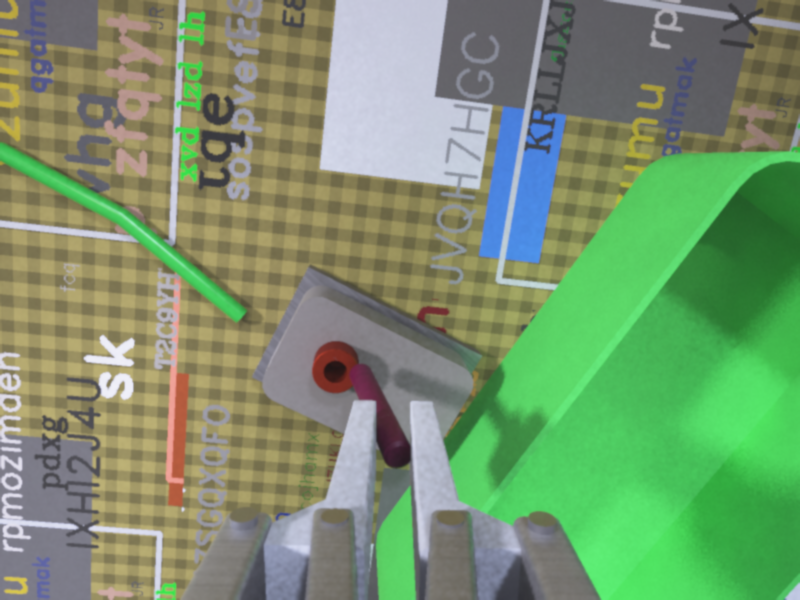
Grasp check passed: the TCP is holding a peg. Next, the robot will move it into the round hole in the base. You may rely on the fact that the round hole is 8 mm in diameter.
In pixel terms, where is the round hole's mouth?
[335, 371]
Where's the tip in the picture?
[360, 373]
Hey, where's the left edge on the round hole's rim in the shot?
[323, 371]
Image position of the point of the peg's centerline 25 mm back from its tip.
[375, 405]
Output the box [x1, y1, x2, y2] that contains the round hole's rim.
[323, 360, 347, 383]
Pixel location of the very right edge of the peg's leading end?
[368, 373]
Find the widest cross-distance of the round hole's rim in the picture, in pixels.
24
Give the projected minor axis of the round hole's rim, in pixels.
22
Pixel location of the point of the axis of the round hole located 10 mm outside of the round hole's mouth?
[334, 382]
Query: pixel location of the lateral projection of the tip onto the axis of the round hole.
[335, 374]
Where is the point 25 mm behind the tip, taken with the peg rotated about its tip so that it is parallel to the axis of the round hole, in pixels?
[361, 403]
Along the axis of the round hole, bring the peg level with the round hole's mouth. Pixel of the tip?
[360, 371]
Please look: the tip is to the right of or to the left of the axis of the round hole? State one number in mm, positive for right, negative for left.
+8.3
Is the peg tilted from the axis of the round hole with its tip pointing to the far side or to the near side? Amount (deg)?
1° to the near side
